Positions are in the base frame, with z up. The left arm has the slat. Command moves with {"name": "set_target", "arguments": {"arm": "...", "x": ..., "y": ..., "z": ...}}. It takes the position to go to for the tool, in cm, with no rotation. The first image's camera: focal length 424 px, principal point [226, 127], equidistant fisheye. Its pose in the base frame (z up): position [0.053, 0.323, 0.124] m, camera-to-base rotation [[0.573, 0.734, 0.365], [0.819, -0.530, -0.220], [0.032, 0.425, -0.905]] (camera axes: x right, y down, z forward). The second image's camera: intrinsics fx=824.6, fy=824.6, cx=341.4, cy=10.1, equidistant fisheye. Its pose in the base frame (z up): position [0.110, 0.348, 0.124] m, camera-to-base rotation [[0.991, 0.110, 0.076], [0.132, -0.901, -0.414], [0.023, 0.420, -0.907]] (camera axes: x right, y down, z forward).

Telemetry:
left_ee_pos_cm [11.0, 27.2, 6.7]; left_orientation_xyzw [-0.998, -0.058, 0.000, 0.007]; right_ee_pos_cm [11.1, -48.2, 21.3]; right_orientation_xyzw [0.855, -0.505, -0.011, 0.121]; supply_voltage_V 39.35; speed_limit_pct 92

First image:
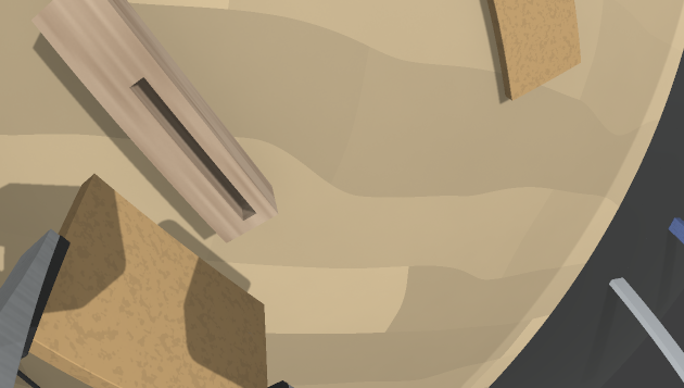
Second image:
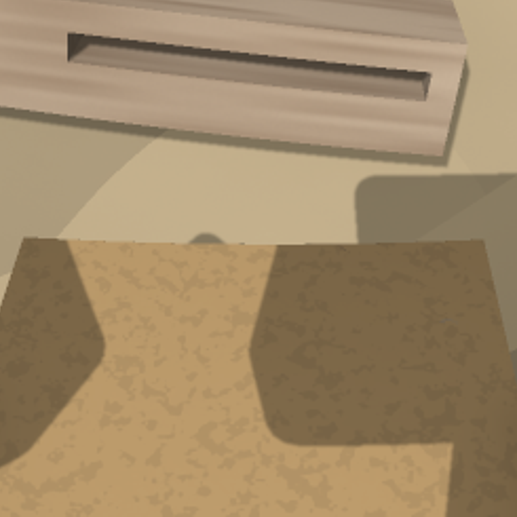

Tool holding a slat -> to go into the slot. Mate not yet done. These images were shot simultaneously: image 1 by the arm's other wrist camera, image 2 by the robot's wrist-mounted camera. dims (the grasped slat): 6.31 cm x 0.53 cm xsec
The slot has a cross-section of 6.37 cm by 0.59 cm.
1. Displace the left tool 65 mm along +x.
{"name": "set_target", "arguments": {"arm": "left", "x": 17.5, "y": 27.2, "z": 6.7}}
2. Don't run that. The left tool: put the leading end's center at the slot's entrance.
{"name": "set_target", "arguments": {"arm": "left", "x": 10.6, "y": 27.9, "z": 2.7}}
